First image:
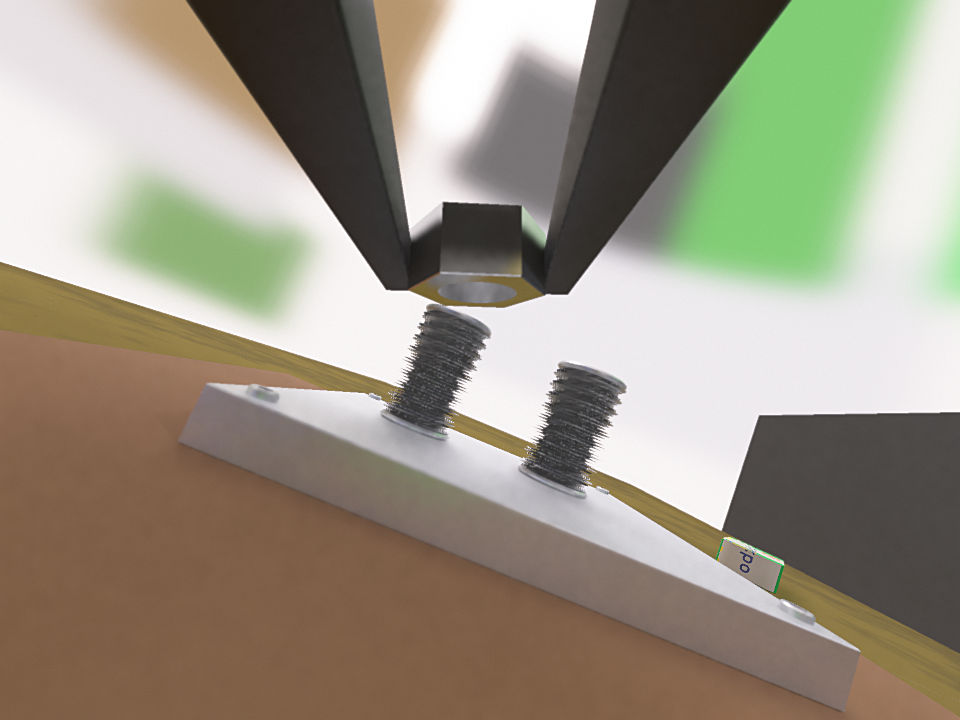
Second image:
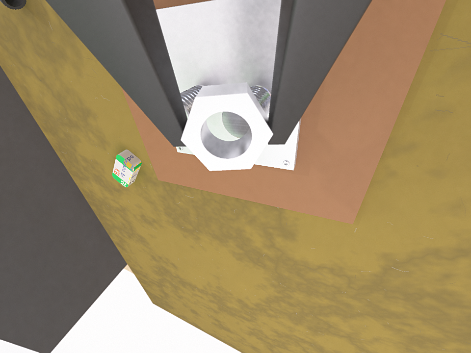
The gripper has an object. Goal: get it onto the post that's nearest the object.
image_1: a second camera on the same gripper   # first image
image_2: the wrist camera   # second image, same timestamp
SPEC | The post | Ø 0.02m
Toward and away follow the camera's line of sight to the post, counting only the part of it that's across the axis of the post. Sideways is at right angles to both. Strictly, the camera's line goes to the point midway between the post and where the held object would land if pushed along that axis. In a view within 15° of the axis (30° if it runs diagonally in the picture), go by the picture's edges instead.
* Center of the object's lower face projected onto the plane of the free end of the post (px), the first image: (466, 318)
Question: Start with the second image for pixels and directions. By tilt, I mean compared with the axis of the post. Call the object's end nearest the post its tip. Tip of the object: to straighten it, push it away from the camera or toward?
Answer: Toward
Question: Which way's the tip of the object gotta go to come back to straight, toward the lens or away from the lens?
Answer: Toward
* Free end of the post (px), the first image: (459, 318)
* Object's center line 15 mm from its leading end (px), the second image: (226, 134)
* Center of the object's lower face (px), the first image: (477, 293)
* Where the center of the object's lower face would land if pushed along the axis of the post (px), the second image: (234, 115)
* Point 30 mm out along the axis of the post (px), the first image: (501, 221)
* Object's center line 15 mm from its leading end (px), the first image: (478, 239)
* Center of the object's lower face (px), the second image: (228, 120)
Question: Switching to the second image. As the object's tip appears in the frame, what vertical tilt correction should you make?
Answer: Tip tilted down
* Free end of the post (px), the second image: (238, 121)
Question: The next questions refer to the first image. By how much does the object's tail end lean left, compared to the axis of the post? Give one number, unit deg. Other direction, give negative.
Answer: 21.0
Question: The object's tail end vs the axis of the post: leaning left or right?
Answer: Left
